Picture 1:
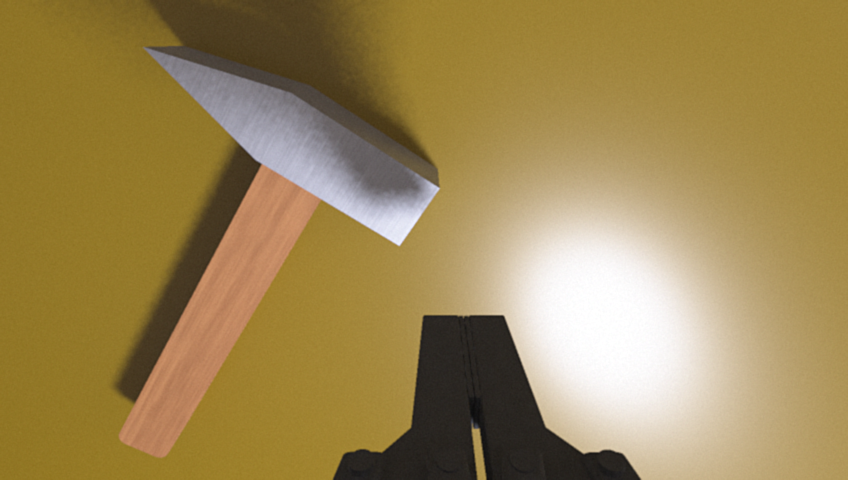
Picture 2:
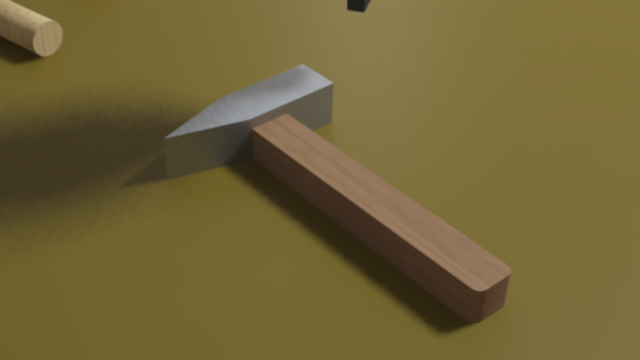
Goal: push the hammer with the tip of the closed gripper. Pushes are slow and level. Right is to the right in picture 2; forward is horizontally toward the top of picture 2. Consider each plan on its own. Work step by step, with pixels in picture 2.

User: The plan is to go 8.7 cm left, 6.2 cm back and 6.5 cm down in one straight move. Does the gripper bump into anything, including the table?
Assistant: Path of the gripper's tip: (360, 1) to (186, 171)
Height above the table: 6.4 cm to -0.1 cm
After 7.6 cm, a finger hits the hammer at (247, 101).
Answer: Yes

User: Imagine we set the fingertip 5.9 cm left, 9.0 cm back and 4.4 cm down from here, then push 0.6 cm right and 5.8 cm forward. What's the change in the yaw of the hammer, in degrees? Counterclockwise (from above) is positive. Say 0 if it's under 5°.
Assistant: Center of mass: (269, 126)
Path: (237, 173) to (255, 106)
Looking along the push, its line passes 0.8 cm left of the center of mass.
Pushing on the left turns it clockwise.
Answer: -23

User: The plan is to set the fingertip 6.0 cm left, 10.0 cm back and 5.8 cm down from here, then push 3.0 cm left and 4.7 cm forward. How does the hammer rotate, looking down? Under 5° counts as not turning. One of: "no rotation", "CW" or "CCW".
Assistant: Center of mass: (269, 126)
Path: (233, 209) to (181, 149)
Looking along the push, its line passes 4.5 cm left of the center of mass.
Pushing on the left turns it clockwise.
Answer: CW
